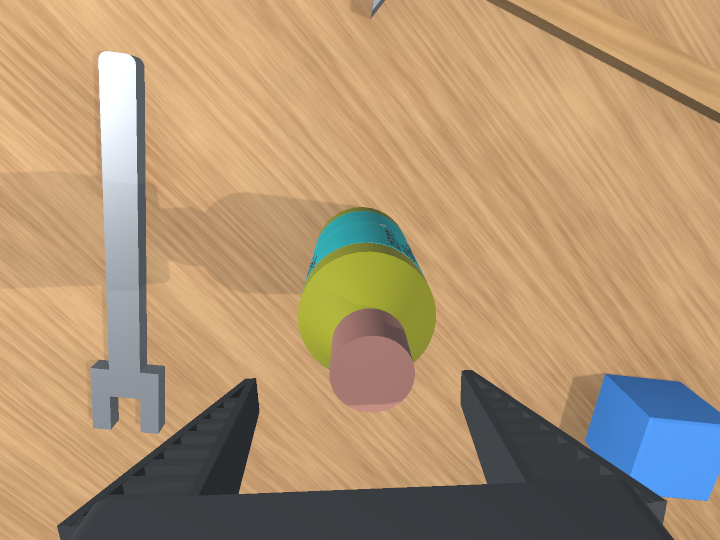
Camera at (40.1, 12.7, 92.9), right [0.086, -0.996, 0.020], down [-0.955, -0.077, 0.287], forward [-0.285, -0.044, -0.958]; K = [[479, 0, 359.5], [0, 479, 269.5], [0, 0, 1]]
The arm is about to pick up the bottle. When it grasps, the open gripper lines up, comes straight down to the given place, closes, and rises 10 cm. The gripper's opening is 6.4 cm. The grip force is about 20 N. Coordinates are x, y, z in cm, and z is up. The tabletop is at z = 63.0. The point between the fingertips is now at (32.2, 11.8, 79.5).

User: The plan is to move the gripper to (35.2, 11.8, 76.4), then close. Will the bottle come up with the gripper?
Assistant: No

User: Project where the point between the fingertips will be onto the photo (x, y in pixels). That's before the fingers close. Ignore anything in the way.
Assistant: (364, 272)

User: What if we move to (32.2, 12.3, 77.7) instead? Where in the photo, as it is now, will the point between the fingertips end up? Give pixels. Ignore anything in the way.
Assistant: (342, 361)

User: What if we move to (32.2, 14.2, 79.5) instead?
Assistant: (281, 385)

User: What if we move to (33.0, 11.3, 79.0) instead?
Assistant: (376, 362)

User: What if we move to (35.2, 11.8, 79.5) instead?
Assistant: (368, 303)
